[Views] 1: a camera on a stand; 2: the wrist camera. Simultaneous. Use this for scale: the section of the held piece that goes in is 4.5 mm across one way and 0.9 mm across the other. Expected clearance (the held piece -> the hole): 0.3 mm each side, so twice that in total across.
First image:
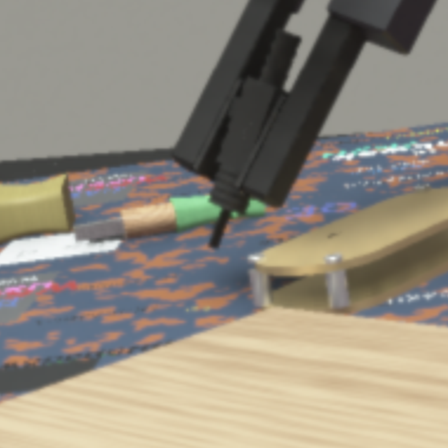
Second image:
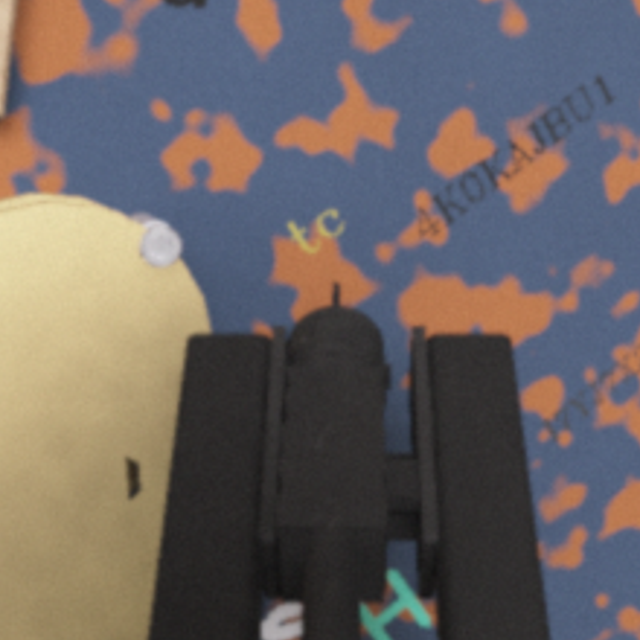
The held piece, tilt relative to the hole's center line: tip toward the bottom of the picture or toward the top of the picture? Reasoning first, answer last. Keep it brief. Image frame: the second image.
Tip at [336, 295]
50 mm back along its center line: [331, 612]
If it were straight, that would be at [551, 396]
The difference has a component of 217.3 px toward the bottom of the picture
At about 11.8 px/mm, that's 217.3 / 11.8 = 18.4 mm
Its tail end leans asin(18.4 / 50) = 22° that way, so its tip points toward the top of the picture
Answer: up

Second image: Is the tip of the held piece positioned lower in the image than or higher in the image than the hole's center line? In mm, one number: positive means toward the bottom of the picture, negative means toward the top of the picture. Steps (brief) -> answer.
Tip at [336, 295], hole at [133, 477]
Gap along the axis ≈ 1.5 mm
Pushed straight in, it lands at [332, 293]
Its miss has a component of 166.7 px toward the top of the picture
Scale that way ≈ 8.34 px/mm
Offset = 166.7 / 8.34 = 20.0 mm
Answer: -20.0

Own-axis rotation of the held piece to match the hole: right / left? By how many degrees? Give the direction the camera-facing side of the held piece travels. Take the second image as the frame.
2° right

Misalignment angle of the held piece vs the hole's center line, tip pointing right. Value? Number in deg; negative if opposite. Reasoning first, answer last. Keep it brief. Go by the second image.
Tip at [336, 295]
50 mm back along its center line: [331, 612]
If it were straight, that would be at [551, 396]
The difference has a component of 184.9 px left
At about 11.43 px/mm, that's 184.9 / 11.43 = 16.2 mm
Its tail end leans asin(16.2 / 50) = 19° that way, so its tip points right
Answer: 19

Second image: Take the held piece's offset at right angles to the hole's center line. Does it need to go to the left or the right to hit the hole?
left

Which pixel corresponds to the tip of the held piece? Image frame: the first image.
[212, 247]

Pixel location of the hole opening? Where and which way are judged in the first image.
[332, 235]

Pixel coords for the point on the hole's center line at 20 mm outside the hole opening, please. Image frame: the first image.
[321, 159]

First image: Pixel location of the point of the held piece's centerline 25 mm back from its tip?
[245, 157]

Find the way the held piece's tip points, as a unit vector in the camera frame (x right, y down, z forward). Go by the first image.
[-0.35, 0.92, 0.15]

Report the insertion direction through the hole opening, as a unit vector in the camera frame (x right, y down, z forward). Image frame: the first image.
[0.14, 0.95, 0.27]

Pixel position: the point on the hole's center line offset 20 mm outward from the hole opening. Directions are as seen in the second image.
[170, 537]

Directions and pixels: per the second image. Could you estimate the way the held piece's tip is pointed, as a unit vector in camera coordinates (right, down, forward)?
[0.00, -0.56, 0.83]

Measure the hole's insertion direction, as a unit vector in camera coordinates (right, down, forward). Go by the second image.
[-0.35, -0.20, 0.92]

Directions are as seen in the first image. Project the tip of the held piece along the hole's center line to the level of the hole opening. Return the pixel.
[213, 253]
